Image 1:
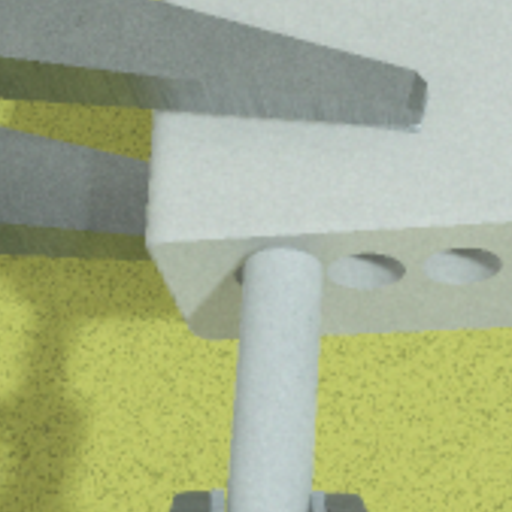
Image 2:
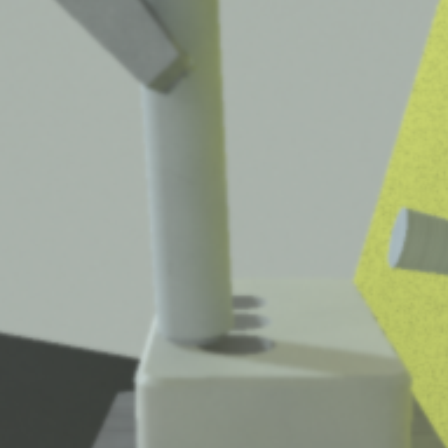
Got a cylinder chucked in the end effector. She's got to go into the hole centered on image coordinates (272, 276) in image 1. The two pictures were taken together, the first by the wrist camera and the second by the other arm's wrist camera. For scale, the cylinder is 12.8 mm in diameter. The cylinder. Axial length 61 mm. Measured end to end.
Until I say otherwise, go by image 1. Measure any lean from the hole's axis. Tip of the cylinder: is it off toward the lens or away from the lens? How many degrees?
Away from the lens, 2°
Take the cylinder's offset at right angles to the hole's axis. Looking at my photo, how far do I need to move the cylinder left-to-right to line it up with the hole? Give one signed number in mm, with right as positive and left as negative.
-1.9 mm
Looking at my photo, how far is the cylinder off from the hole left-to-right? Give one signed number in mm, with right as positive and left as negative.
+1.9 mm
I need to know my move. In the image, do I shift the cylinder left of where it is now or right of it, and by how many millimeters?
Left of it, 1.9 mm
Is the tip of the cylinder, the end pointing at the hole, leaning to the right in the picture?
Yes
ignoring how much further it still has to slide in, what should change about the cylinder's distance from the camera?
make it farther
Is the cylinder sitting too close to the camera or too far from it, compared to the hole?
Too close
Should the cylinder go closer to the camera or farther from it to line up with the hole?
Farther
